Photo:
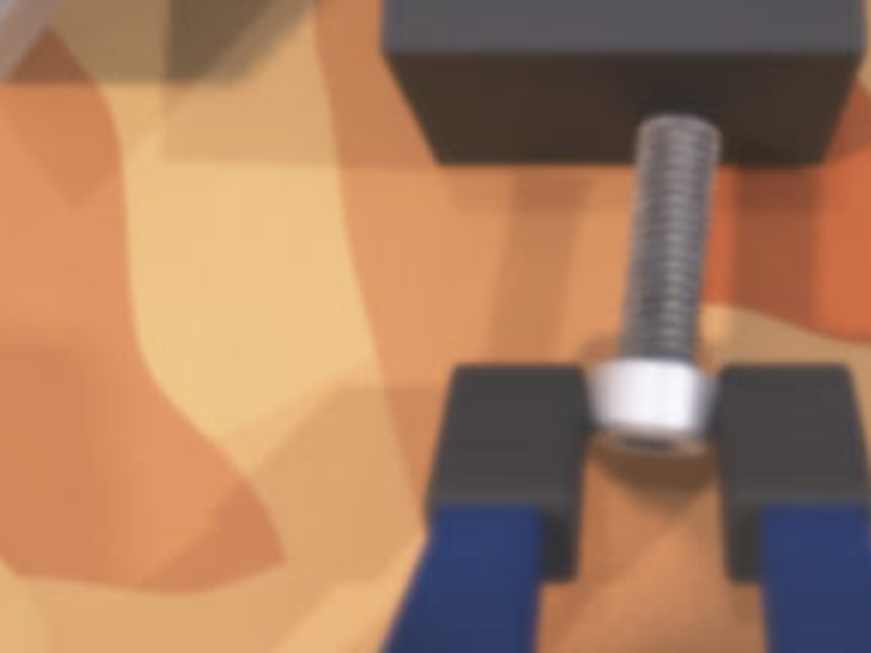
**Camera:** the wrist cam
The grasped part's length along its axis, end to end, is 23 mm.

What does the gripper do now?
Swing the grasped part's rear end 6 degrees to the right and 5 degrees further from the camera, pivoting on its tip. Move the grasped part 0.7 mm further from the camera. Then slide it straight in.
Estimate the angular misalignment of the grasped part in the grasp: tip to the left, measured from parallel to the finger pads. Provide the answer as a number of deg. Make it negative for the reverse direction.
-6
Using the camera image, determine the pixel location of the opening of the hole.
(677, 127)
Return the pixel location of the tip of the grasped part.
(679, 131)
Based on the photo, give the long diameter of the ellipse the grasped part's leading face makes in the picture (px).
78 px
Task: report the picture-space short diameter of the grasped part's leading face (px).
31 px
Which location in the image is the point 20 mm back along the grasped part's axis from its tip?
(652, 398)
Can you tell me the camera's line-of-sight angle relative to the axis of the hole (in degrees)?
72 degrees
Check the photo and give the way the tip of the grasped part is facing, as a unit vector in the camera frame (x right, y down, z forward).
[0.10, -0.97, 0.22]
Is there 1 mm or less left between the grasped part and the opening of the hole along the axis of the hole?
yes
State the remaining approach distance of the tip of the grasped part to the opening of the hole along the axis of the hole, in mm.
0.5 mm
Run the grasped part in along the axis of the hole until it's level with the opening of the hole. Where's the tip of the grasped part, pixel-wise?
(679, 124)
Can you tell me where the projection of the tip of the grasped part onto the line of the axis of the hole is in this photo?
(677, 134)
